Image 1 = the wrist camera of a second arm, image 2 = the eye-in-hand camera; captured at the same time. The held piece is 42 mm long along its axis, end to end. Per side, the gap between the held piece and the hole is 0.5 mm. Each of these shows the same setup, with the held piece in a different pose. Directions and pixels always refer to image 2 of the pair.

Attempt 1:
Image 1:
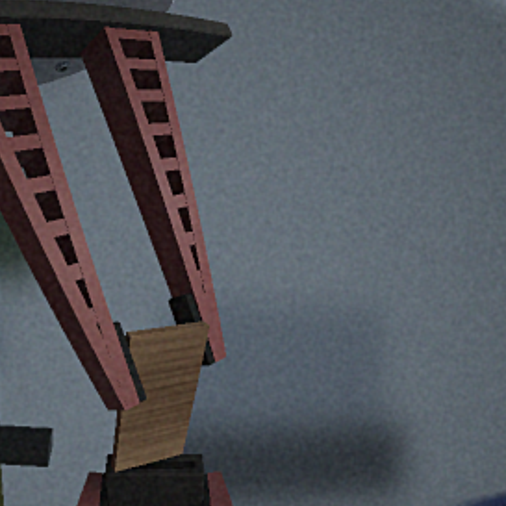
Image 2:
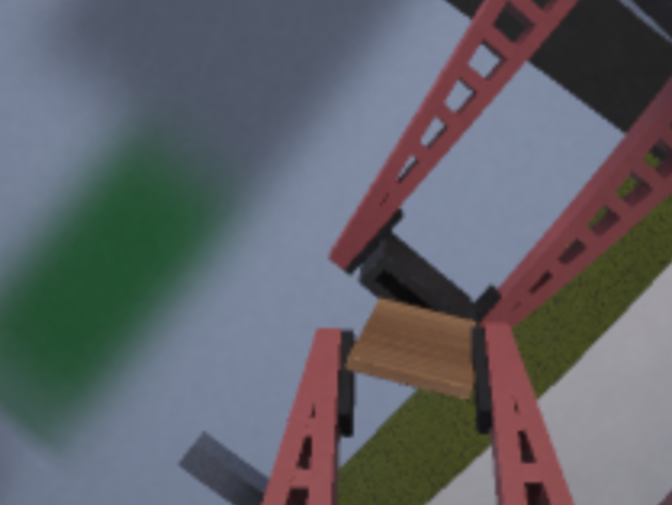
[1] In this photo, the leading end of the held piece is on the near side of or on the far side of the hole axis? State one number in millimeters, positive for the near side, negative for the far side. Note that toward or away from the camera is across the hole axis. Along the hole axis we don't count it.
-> -1.4

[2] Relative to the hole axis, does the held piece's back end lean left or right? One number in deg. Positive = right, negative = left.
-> -5

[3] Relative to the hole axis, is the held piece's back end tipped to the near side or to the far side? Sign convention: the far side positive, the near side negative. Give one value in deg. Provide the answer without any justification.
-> -5

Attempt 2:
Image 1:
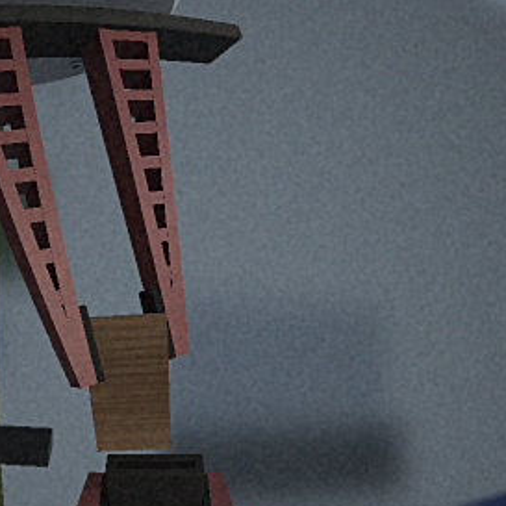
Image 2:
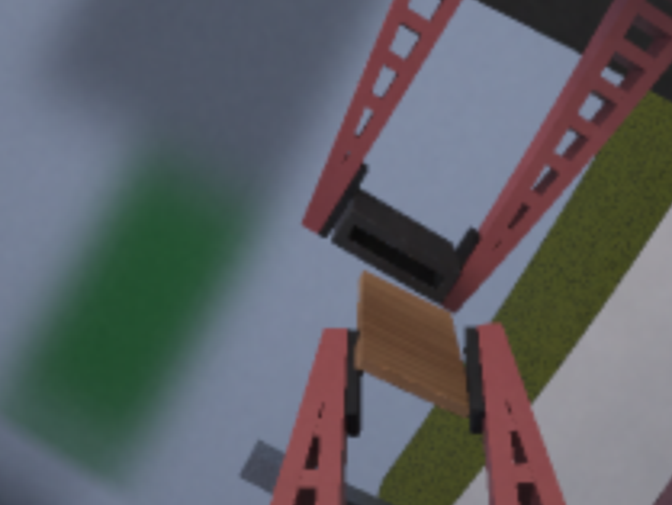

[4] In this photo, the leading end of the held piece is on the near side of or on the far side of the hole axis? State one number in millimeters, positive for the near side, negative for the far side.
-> -8.4

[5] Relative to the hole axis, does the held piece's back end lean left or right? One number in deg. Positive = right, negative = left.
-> 1

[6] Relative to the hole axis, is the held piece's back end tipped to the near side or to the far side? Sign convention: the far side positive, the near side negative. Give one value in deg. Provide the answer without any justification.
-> 2
